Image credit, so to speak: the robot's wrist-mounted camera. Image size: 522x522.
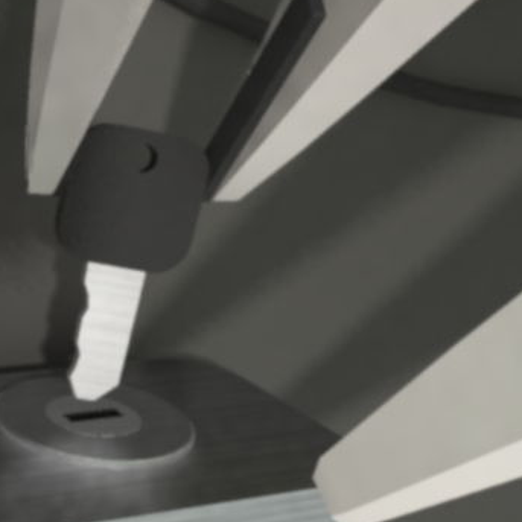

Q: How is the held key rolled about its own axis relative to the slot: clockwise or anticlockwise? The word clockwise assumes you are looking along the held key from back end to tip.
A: Clockwise
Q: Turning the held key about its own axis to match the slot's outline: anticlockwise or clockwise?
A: Anticlockwise
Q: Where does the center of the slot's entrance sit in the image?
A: [93, 415]
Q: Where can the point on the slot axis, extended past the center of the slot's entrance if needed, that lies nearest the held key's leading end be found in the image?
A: [96, 391]
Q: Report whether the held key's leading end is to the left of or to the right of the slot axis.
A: Left
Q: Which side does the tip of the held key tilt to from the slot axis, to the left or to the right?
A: Left
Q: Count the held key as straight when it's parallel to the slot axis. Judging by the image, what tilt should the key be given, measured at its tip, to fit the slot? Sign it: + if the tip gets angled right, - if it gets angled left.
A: 5°
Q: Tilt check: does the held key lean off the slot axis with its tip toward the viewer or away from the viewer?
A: Toward
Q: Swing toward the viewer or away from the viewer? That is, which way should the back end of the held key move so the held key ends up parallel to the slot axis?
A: Toward
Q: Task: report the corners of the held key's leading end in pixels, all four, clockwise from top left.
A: [73, 393], [89, 396], [93, 400], [76, 397]
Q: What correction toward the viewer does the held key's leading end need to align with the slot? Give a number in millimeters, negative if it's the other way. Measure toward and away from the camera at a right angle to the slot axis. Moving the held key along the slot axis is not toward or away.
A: -3
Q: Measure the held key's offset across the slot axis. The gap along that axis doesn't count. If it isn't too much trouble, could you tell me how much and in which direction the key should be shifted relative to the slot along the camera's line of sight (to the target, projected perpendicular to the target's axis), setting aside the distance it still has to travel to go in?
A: 3 mm away from the camera
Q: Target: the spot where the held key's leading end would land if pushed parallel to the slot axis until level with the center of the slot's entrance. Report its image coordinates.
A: [79, 421]
